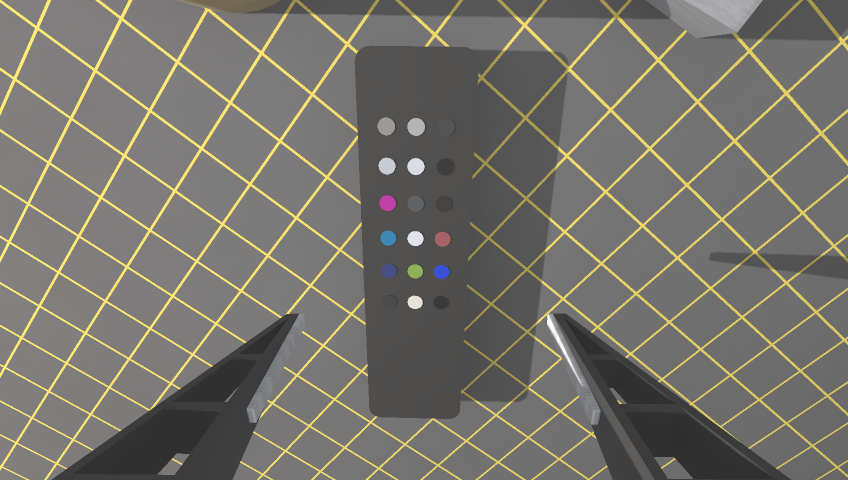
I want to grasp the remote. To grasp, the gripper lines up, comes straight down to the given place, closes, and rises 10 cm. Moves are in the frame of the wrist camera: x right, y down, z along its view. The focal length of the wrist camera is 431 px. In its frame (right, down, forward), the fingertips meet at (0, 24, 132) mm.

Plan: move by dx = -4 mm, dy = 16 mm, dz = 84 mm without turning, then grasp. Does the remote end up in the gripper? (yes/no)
yes

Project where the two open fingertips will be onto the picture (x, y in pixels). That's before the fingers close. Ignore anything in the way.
(343, 320) and (491, 320)

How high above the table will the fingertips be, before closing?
10 mm
